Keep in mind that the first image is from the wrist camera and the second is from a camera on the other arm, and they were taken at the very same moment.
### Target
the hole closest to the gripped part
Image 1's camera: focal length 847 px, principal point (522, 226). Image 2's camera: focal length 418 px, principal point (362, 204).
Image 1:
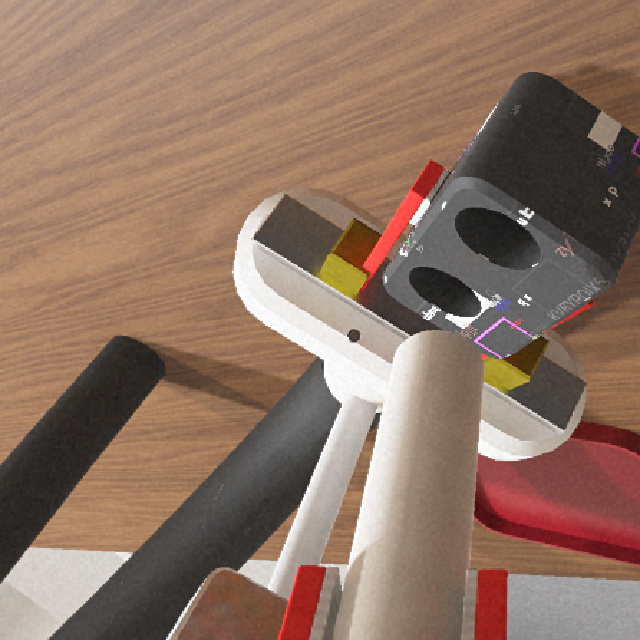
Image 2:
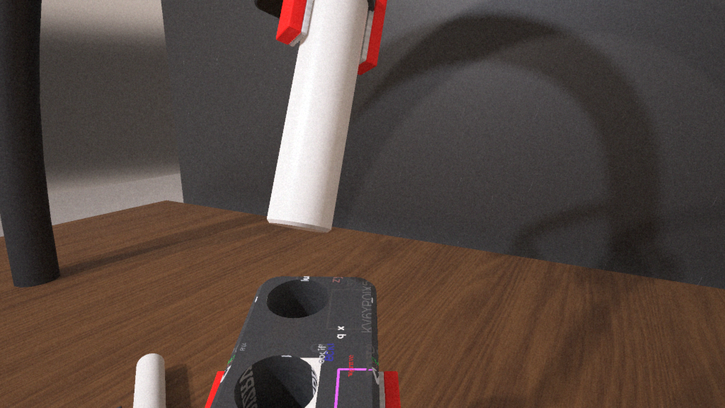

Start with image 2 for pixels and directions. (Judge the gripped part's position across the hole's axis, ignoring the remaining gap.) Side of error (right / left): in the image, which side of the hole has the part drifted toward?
Right
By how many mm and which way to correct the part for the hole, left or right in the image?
2 mm left
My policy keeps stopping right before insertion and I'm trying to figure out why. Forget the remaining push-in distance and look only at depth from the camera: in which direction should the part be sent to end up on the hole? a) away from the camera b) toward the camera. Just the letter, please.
a
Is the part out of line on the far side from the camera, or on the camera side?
On the camera side, 6 mm.
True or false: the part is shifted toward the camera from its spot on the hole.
True
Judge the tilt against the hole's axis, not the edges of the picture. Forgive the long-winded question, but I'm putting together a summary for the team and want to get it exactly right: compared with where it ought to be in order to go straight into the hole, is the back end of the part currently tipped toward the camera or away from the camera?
Away
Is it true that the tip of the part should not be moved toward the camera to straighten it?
Yes
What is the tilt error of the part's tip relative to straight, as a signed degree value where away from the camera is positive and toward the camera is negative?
-30°
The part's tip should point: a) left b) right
b
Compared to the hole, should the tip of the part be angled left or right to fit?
Right.
